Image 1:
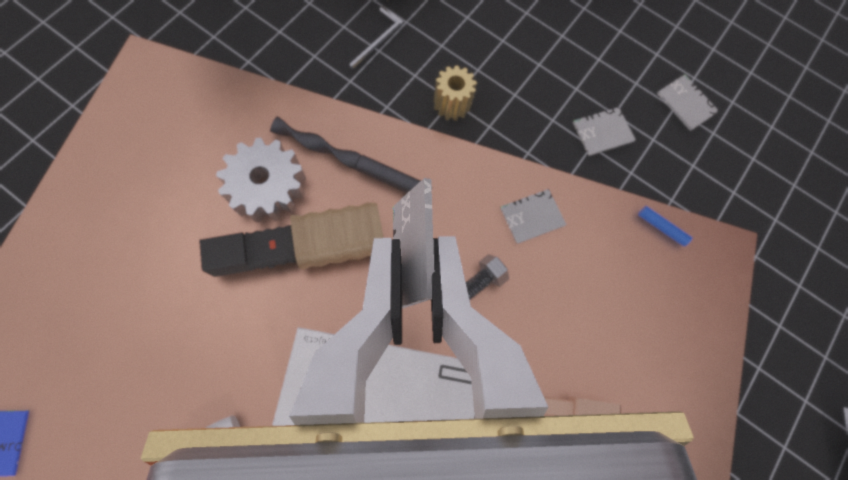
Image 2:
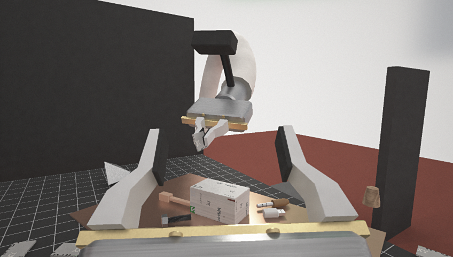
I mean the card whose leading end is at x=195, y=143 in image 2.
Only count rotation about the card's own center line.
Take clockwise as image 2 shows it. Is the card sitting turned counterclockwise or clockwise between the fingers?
counterclockwise

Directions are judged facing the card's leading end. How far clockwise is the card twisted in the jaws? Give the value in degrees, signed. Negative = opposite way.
-23.3
